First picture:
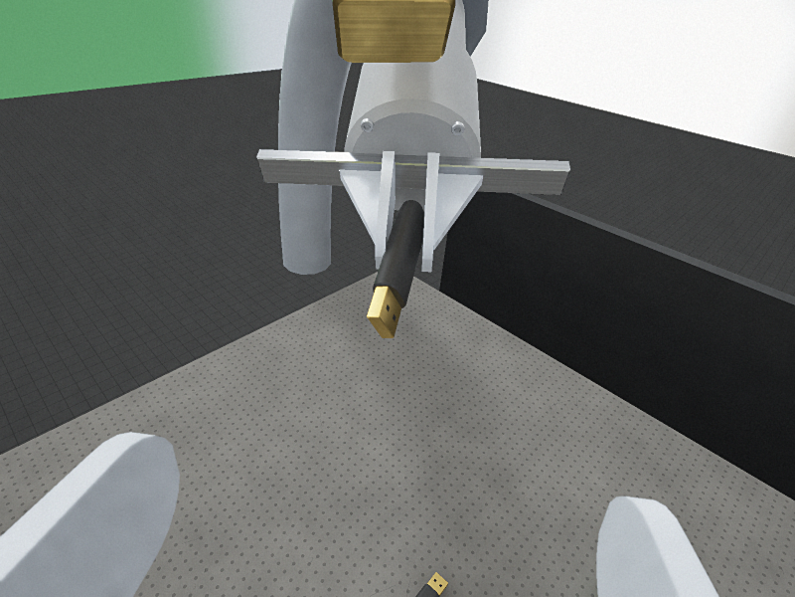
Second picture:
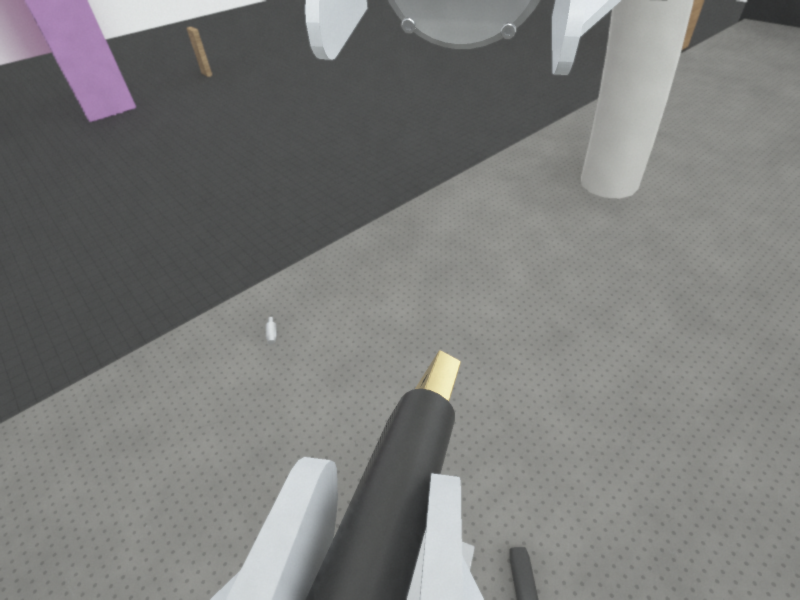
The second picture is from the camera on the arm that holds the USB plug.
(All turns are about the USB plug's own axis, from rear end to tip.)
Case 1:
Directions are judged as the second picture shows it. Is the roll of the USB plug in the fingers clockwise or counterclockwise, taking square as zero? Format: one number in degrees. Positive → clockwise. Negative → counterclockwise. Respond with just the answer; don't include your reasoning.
22.2

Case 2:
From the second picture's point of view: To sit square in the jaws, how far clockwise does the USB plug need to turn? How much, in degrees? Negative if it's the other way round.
-22.2

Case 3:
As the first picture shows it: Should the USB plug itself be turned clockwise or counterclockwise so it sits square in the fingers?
Clockwise

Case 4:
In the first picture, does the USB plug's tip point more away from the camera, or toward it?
Toward
